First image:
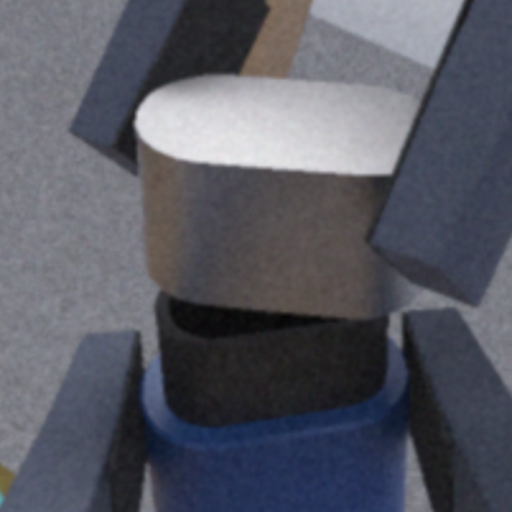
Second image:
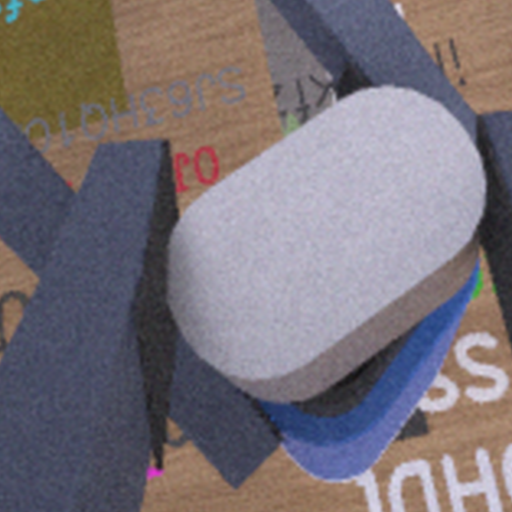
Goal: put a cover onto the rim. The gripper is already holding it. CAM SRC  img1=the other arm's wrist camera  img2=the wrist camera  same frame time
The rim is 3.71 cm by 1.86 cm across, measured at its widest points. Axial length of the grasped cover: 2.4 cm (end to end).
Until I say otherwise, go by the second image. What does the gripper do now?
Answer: Tilt the cover's tail end 4° to the right, pivoting on its leading end. Twist it 16° anticlockwise, as seen from its tail end. Shift the cover 0.3 cm to the right. Then guide it straight on.
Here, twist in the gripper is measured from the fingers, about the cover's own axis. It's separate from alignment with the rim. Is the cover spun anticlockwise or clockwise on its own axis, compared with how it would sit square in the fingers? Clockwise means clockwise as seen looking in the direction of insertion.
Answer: anticlockwise
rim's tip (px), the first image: [272, 295]
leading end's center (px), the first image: [284, 258]
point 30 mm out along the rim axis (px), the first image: [265, 126]
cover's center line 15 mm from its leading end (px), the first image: [287, 175]
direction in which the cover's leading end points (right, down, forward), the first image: [-0.02, 0.89, 0.47]
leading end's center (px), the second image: [341, 266]
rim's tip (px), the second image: [361, 279]
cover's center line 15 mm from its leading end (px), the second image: [331, 241]
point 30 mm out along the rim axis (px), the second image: [361, 230]
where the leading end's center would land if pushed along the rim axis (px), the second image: [341, 278]
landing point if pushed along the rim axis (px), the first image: [285, 302]
